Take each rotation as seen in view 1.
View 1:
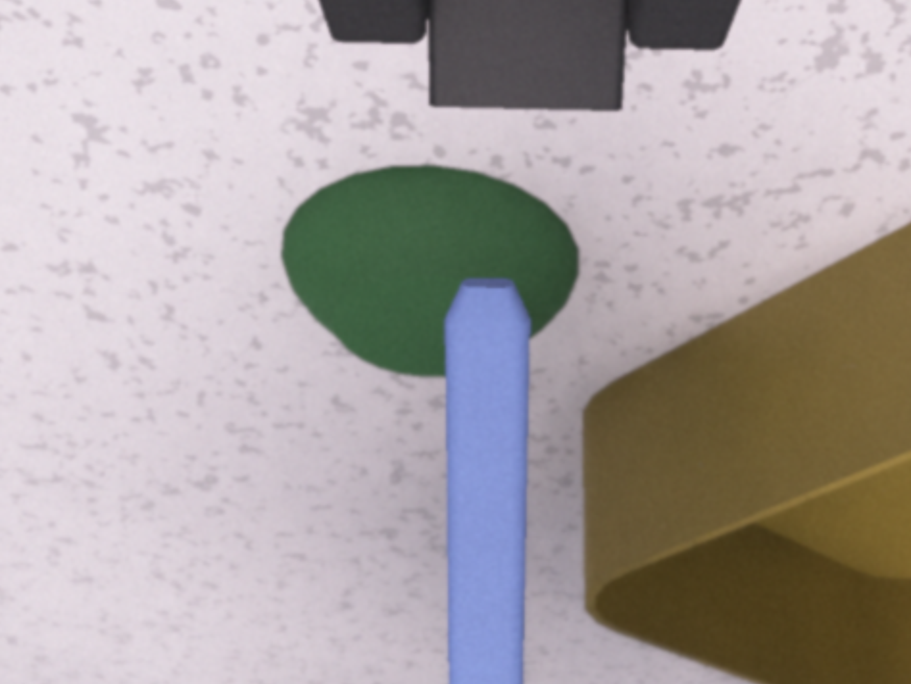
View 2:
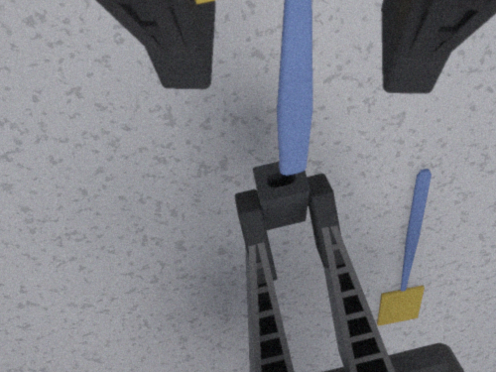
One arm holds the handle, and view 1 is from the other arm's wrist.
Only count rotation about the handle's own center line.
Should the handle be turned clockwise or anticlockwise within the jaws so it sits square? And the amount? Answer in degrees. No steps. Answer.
14° anticlockwise

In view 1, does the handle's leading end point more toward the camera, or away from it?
Toward

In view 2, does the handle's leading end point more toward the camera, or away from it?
Away

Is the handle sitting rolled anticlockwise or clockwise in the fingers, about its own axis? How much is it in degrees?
14° clockwise
